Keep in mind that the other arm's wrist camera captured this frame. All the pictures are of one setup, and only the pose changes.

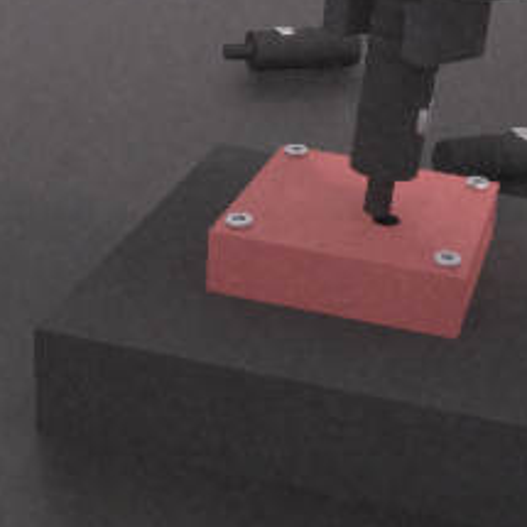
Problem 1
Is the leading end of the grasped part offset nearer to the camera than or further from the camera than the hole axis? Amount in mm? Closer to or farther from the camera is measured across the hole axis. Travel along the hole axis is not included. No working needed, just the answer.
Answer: 2.2 mm further
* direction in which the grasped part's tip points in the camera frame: [-0.18, 0.94, 0.28]

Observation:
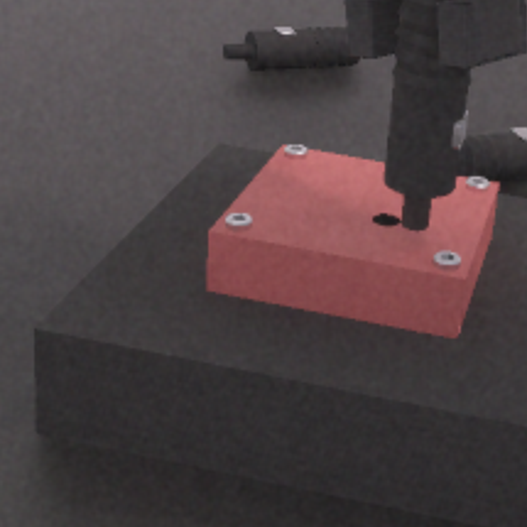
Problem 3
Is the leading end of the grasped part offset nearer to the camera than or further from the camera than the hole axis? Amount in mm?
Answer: 8.5 mm nearer
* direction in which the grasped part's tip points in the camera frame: [-0.12, 0.92, 0.38]

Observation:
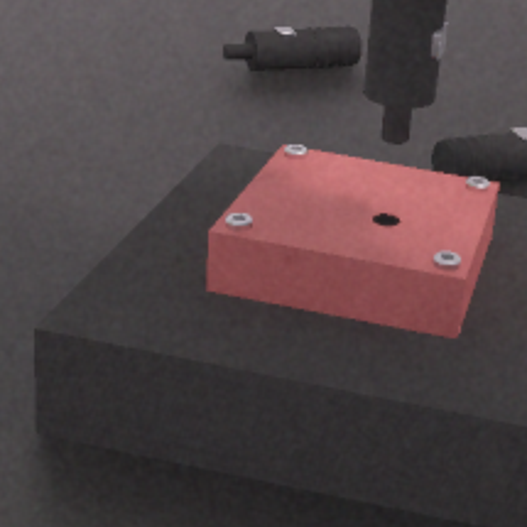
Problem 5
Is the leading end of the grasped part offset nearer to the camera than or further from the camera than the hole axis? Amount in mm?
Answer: 0.0 mm
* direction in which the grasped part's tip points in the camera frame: [-0.12, 0.92, 0.38]

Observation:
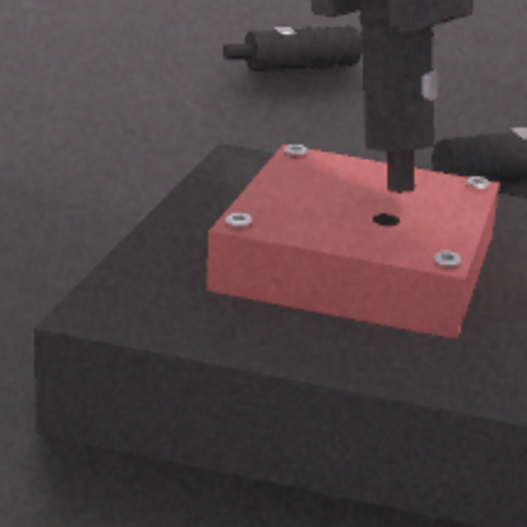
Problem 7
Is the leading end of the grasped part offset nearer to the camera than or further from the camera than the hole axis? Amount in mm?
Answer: 3.3 mm further
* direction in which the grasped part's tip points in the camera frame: [0.02, 0.99, 0.15]

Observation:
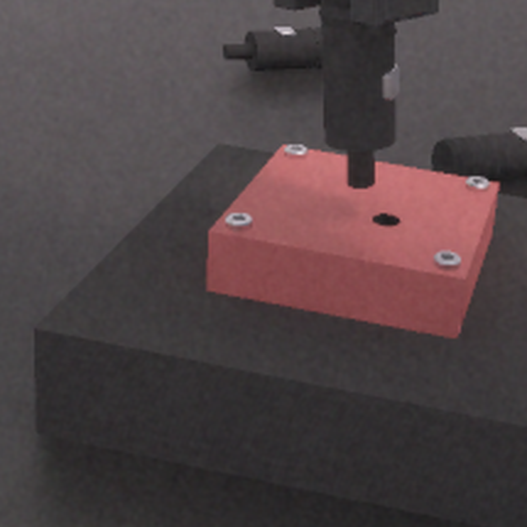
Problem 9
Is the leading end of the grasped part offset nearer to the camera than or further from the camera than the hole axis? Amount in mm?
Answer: 1.1 mm further
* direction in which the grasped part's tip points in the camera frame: [-0.02, 0.95, 0.31]
